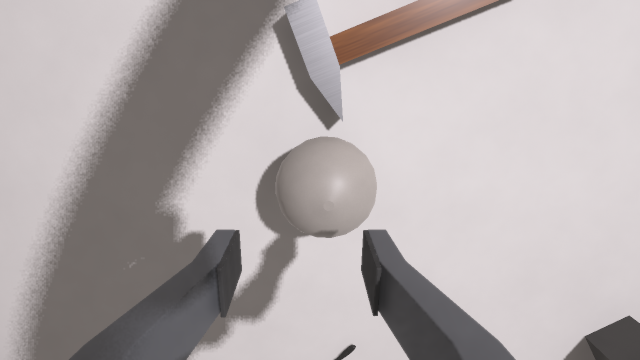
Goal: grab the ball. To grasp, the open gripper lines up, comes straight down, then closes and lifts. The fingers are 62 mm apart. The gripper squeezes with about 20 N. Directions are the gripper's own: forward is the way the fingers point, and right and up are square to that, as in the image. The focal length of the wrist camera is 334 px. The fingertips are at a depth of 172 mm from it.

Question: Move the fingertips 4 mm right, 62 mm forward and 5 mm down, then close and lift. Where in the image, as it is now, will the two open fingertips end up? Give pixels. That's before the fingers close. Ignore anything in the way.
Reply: (265, 211) and (354, 211)

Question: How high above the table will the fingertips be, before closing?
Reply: 47 mm

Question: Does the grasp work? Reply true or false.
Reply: false
